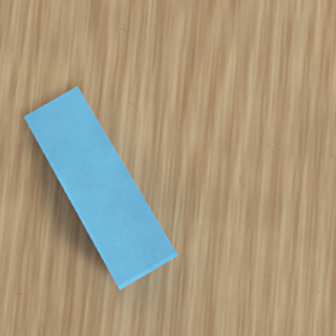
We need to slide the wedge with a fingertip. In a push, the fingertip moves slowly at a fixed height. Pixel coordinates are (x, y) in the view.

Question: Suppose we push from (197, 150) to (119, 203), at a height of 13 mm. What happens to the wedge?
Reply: It slides along with almost no turn.
